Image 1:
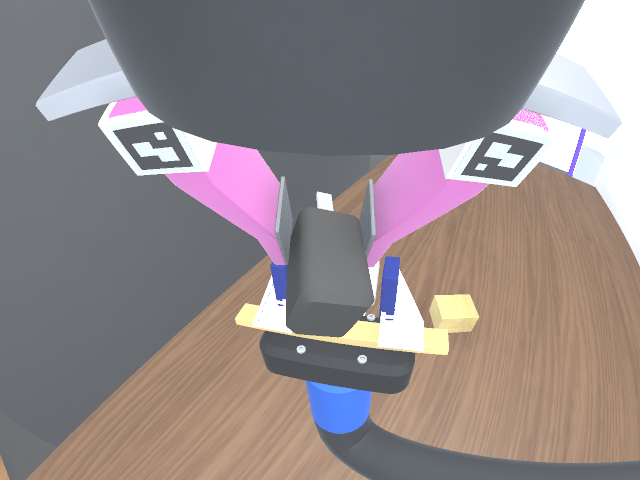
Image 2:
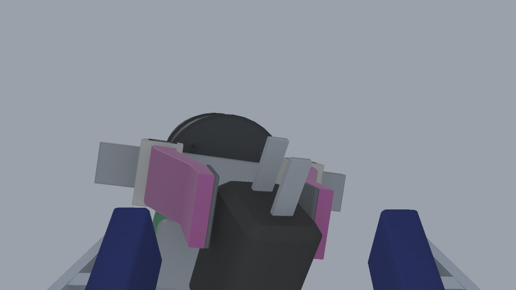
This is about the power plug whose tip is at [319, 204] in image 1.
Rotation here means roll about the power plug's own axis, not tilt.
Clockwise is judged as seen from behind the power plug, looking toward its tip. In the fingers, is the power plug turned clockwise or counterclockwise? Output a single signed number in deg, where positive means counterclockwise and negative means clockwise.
-17
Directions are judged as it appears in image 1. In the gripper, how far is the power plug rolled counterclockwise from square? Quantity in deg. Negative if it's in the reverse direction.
-17
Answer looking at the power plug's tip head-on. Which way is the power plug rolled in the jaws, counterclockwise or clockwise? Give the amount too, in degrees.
17 degrees counterclockwise
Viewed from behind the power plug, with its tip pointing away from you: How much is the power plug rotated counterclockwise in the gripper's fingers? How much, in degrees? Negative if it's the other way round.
-17
